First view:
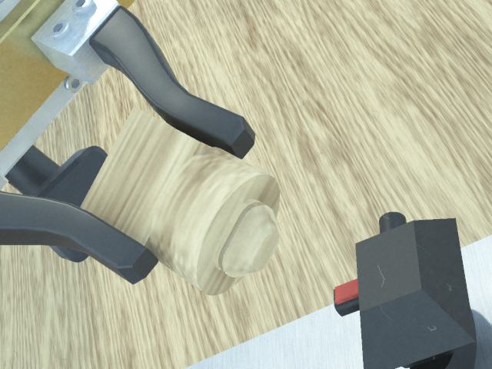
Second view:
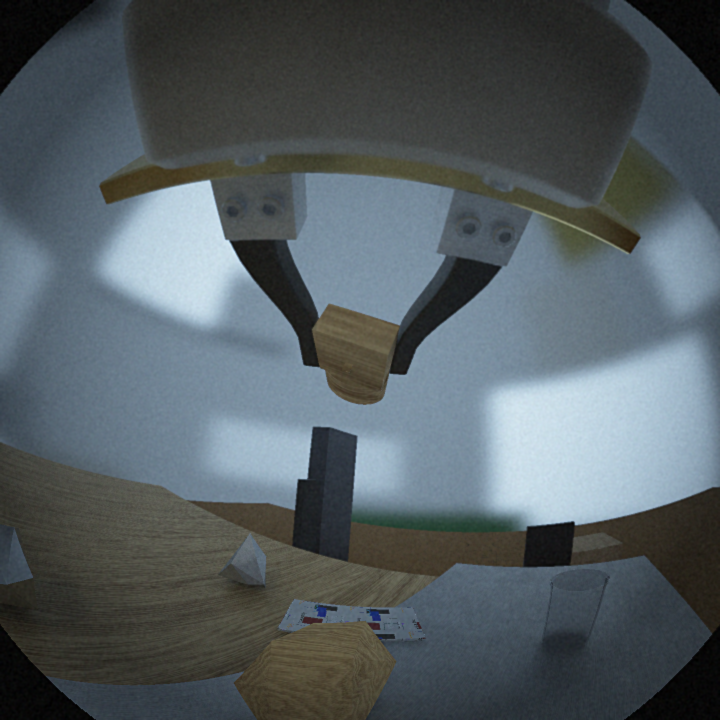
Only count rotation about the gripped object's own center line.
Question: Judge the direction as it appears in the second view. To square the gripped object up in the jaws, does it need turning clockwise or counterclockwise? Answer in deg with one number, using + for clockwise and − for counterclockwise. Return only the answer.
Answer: -18
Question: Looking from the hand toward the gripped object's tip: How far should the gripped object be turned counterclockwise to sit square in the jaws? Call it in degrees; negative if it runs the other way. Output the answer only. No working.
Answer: 18
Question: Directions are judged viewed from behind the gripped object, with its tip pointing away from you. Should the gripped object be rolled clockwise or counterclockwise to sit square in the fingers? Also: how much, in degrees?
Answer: counterclockwise, 18°
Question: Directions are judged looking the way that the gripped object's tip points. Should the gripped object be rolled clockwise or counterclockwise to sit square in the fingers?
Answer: counterclockwise
